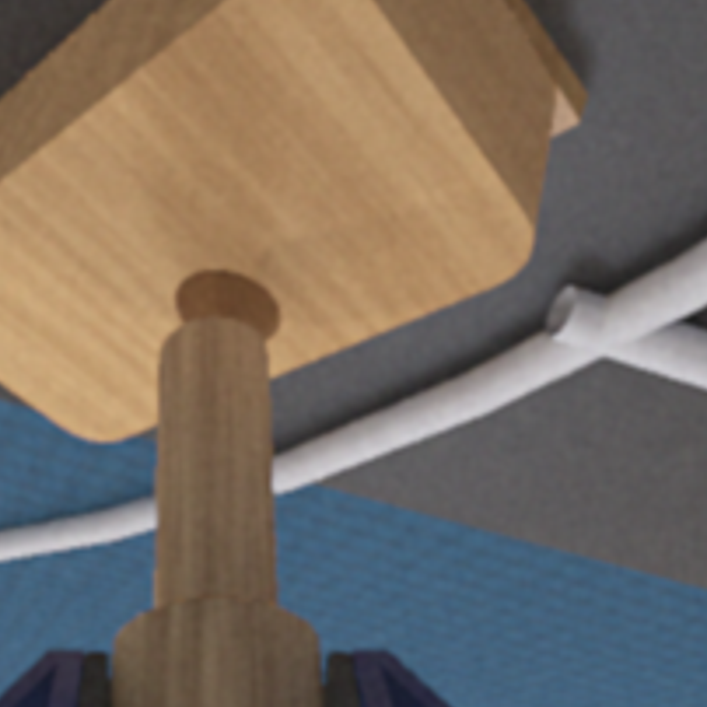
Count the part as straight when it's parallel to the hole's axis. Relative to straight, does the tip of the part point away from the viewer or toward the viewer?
away
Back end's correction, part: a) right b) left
b
